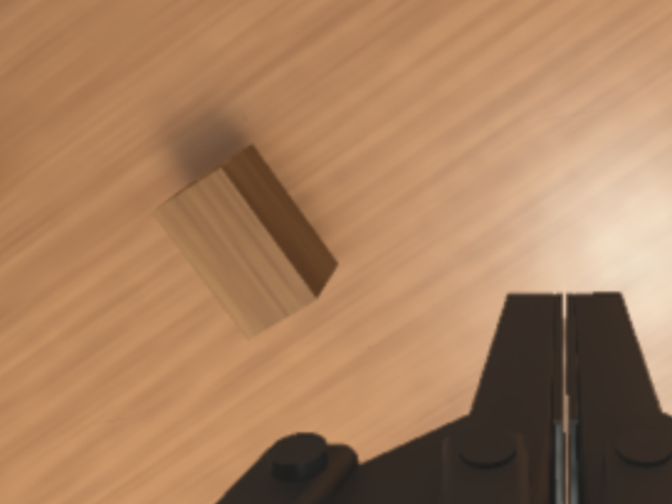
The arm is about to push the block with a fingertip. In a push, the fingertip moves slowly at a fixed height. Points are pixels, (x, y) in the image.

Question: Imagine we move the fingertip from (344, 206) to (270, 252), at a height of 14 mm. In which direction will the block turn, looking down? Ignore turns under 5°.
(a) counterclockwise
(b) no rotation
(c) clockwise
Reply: c
